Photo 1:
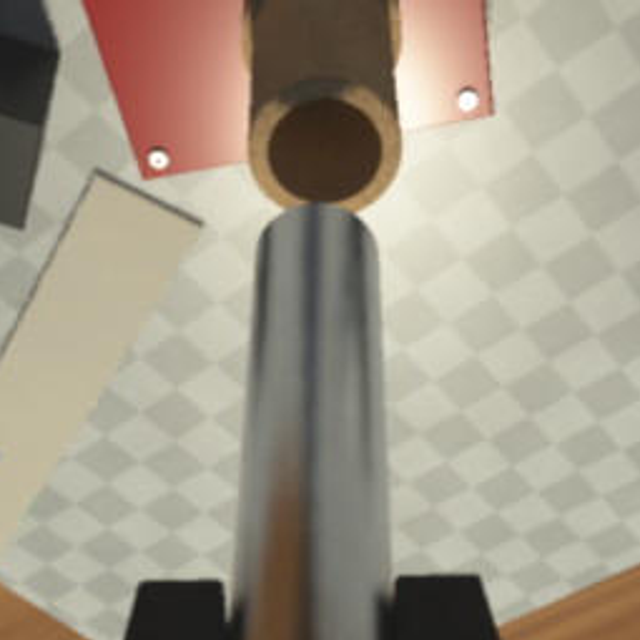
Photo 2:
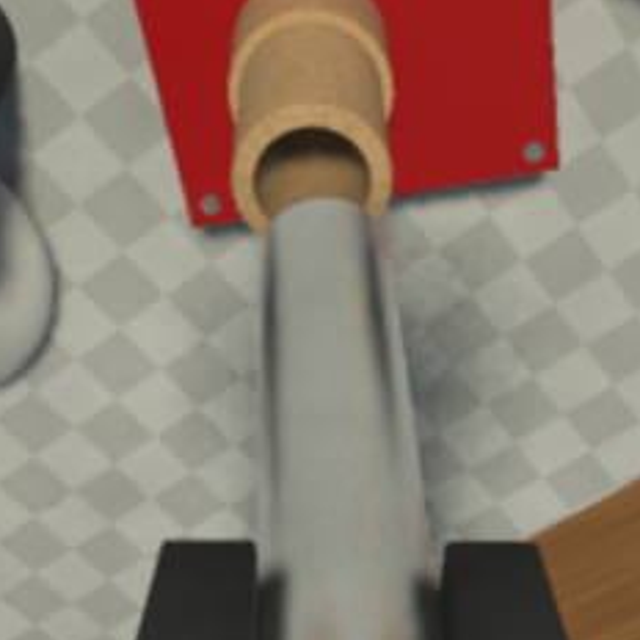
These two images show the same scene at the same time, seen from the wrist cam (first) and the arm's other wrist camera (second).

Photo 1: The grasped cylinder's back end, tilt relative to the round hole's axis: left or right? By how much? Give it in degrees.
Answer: Left, 1°
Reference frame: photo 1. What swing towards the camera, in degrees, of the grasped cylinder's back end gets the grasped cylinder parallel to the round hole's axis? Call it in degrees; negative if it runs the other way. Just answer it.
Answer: -1
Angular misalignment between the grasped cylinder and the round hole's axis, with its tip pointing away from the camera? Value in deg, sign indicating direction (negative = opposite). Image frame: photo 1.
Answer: 1
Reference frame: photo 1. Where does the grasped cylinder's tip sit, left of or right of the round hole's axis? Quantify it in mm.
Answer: Left, 1.7 mm
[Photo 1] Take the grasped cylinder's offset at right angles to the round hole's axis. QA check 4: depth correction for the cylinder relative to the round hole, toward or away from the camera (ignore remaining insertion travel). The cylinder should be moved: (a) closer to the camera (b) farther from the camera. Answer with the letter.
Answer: a
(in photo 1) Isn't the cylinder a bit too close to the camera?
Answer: No
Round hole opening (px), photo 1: (324, 153)
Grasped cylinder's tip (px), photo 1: (316, 258)
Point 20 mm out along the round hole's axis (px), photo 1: (326, 222)
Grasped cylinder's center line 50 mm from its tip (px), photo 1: (313, 485)
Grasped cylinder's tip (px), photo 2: (324, 258)
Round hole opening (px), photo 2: (312, 183)
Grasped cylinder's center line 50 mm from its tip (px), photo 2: (338, 469)
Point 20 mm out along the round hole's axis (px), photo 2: (313, 241)
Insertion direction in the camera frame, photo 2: [-0.02, -0.66, 0.75]
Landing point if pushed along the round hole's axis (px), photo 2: (322, 176)
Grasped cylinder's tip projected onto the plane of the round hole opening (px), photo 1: (315, 160)
